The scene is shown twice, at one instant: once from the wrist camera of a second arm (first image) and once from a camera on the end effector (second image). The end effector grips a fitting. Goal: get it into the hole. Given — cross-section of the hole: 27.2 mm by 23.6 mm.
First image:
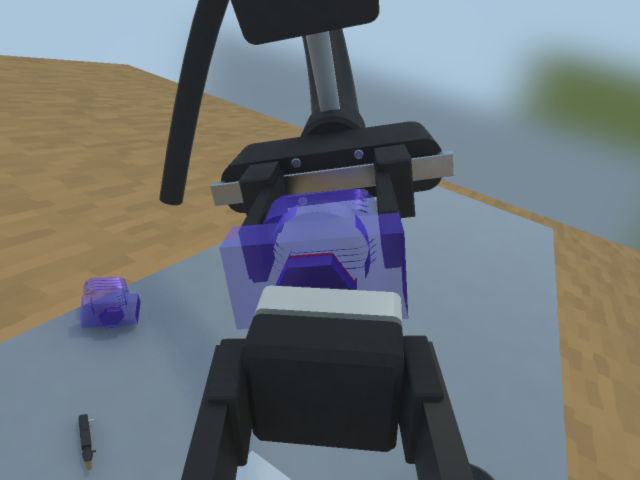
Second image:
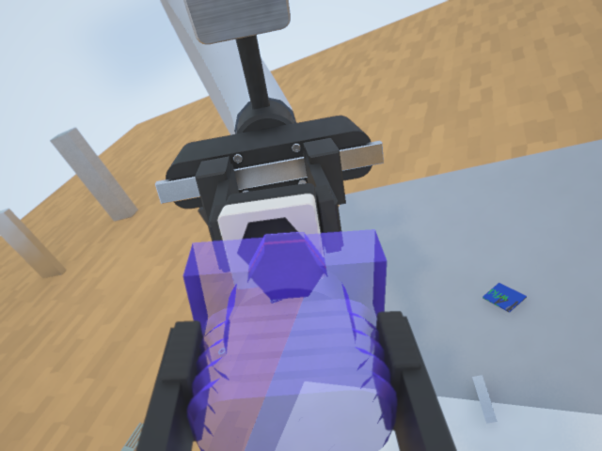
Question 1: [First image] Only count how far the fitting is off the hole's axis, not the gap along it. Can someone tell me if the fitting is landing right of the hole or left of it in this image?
It's landing left of it.
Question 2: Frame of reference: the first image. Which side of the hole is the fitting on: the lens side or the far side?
the lens side
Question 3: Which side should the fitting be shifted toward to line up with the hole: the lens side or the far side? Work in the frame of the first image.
the far side
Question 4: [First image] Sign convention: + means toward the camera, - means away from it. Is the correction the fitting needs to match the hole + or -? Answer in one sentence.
The correction is -.
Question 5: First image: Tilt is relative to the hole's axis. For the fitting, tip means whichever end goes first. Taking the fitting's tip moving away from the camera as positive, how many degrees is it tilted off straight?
-7°
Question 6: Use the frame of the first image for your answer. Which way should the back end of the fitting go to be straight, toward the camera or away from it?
Toward the camera, by 7°.
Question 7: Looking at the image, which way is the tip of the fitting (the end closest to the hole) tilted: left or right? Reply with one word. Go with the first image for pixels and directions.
right
